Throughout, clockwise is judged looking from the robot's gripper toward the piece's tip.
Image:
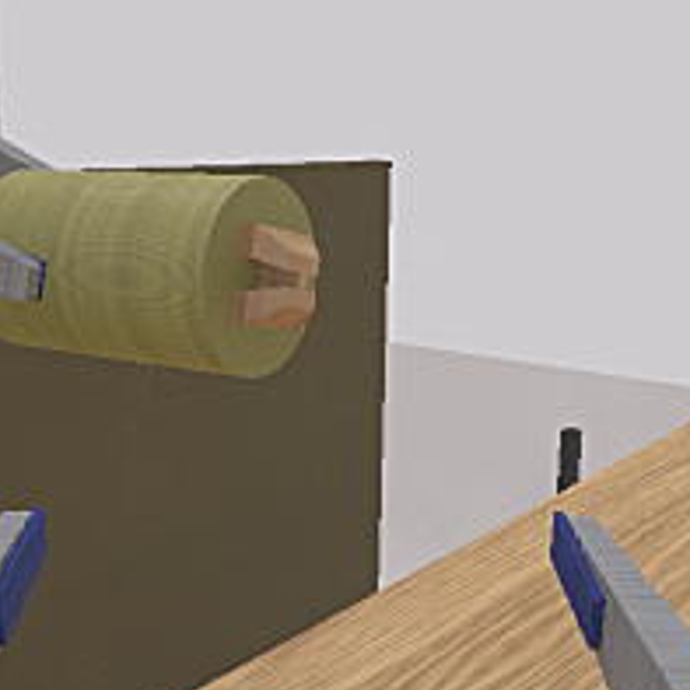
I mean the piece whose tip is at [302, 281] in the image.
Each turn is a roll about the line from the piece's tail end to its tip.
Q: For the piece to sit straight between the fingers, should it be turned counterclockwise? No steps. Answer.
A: No
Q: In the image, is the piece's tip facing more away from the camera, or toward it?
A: Toward
